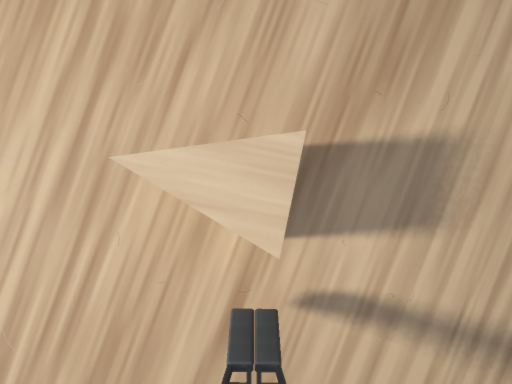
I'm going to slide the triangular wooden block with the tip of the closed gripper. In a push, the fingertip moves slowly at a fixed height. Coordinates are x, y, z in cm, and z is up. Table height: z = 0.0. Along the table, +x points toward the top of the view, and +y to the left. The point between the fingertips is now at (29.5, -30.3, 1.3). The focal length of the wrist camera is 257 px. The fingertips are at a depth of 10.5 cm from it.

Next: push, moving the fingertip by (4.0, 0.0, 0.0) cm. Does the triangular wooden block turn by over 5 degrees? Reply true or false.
true

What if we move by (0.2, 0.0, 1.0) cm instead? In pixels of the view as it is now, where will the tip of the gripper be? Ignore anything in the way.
(254, 320)

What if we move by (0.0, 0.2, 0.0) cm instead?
(248, 312)

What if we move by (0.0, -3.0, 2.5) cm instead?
(350, 353)
